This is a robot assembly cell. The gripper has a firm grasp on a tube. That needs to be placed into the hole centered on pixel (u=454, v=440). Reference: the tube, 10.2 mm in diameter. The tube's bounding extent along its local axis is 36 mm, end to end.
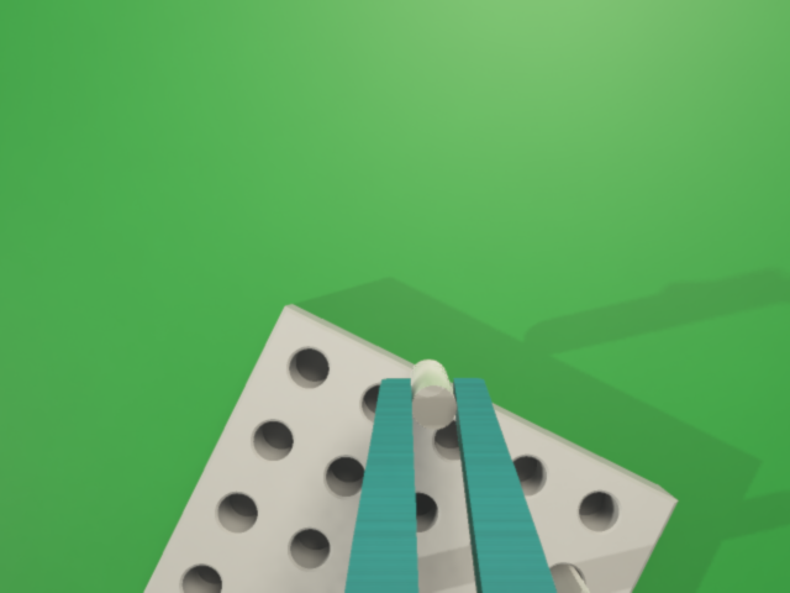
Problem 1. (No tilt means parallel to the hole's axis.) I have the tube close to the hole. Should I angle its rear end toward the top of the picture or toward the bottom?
Top
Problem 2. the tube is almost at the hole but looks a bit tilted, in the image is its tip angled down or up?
its tip is angled up.
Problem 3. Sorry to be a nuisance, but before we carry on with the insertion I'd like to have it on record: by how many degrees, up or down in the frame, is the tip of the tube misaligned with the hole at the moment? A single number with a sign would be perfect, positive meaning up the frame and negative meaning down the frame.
+4°
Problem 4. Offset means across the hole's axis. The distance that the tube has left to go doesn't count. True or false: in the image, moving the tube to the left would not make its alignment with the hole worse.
False
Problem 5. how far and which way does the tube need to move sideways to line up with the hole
7.3 mm right
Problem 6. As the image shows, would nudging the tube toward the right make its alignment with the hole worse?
No
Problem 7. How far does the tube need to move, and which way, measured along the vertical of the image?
17.5 mm toward the bottom
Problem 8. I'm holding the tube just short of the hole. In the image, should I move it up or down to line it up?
down
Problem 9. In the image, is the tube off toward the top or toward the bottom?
Top
